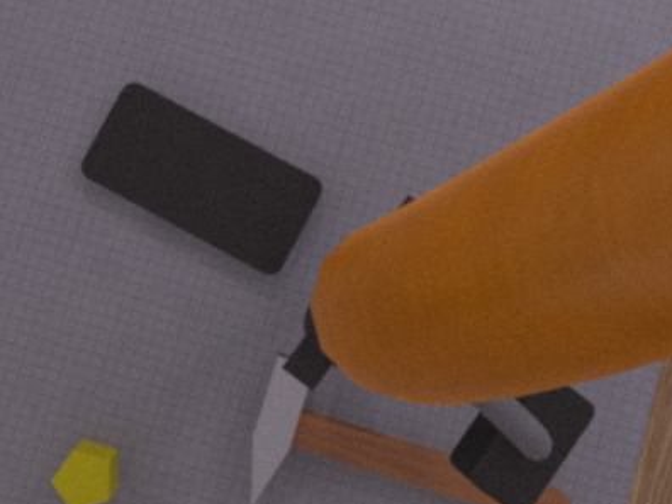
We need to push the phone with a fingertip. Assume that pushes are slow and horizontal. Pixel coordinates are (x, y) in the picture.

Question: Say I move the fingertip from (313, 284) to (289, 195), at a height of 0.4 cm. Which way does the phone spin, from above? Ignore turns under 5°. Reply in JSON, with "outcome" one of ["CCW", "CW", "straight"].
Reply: {"outcome": "CCW"}
